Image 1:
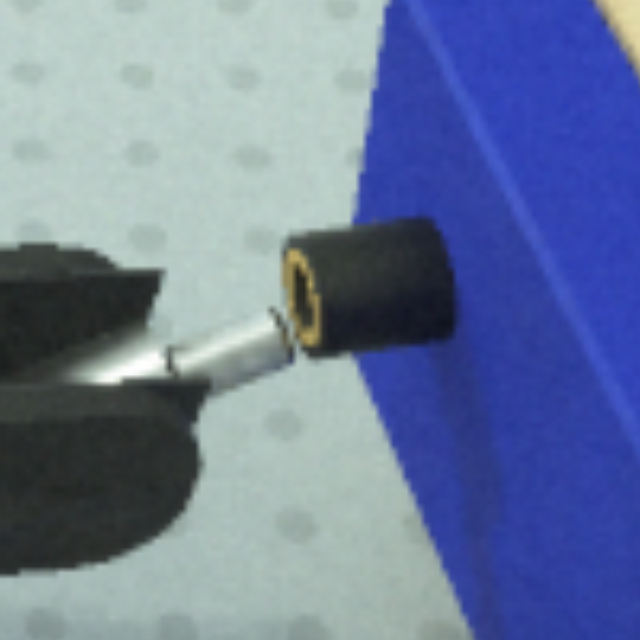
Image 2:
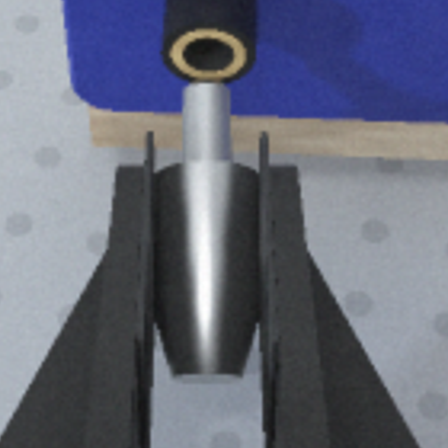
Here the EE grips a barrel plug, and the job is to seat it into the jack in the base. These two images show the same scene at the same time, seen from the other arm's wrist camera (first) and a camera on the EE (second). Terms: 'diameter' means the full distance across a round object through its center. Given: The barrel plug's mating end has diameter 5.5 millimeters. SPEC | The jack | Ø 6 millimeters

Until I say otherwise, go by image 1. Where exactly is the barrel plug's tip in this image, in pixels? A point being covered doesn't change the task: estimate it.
(288, 331)
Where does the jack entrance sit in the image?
(301, 297)
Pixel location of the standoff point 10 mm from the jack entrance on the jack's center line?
(190, 313)
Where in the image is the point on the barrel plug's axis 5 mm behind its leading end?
(235, 353)
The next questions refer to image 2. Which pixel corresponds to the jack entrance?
(208, 54)
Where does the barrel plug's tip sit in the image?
(207, 85)
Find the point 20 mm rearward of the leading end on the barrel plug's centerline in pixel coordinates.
(207, 254)
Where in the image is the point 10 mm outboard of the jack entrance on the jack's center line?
(204, 123)
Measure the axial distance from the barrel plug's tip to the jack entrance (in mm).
0.8
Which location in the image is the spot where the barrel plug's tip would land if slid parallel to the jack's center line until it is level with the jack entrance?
(207, 79)
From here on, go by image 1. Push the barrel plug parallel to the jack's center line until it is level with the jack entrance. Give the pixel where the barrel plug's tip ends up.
(296, 330)
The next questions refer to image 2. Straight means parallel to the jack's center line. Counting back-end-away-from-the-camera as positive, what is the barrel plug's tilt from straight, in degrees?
19 degrees
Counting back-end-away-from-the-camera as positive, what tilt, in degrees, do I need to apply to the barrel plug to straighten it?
-19 degrees
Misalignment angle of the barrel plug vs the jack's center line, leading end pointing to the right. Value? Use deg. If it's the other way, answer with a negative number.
-3
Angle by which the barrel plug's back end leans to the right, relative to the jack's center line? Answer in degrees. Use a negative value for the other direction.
3
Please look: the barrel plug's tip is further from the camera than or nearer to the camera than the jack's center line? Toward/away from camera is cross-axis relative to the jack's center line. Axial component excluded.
Further
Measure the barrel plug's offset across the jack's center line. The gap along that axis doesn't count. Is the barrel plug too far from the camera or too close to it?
Too far from the camera, by 4.4 mm.
